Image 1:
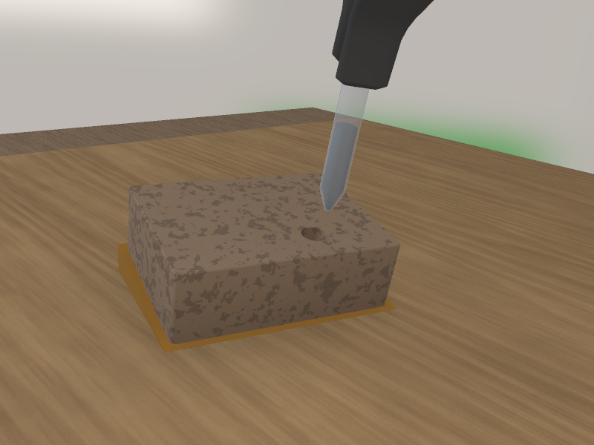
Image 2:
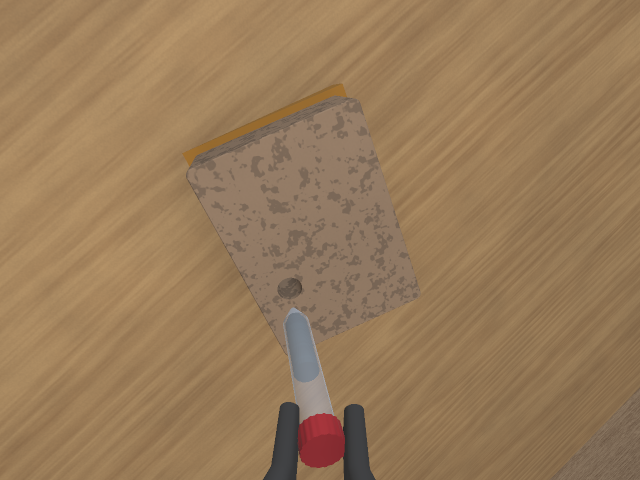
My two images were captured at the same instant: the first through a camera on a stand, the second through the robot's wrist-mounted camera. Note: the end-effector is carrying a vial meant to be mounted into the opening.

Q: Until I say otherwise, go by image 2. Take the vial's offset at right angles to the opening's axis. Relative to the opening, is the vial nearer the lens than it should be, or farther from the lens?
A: Farther
